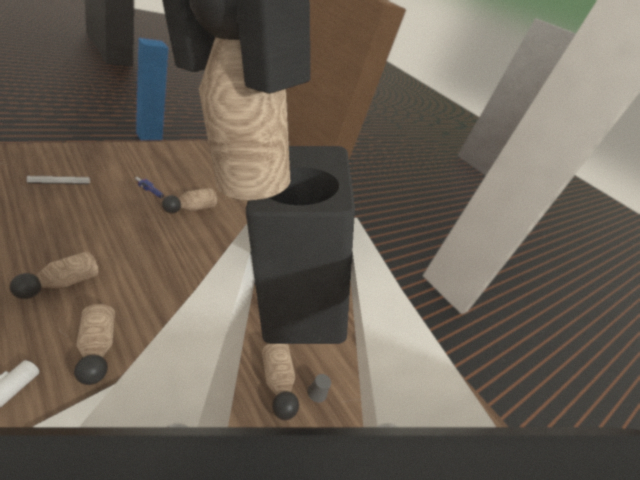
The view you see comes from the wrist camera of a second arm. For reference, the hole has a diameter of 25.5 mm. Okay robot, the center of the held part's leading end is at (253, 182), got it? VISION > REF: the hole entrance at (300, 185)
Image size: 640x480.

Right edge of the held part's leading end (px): (288, 179)
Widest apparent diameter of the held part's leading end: 71 px
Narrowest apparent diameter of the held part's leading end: 34 px
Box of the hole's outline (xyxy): [262, 167, 339, 205]
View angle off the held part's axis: 62 degrees
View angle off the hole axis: 61 degrees
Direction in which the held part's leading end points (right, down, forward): [0.00, 0.80, 0.60]
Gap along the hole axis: 0.2 mm
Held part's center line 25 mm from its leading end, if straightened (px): (245, 107)
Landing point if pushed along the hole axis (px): (253, 182)
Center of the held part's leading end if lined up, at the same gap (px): (300, 184)
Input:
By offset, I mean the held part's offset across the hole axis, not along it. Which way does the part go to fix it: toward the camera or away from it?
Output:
Toward the camera, 3.7 mm.
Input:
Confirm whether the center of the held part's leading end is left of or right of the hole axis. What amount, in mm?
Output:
15.5 mm left
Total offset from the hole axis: 15.9 mm
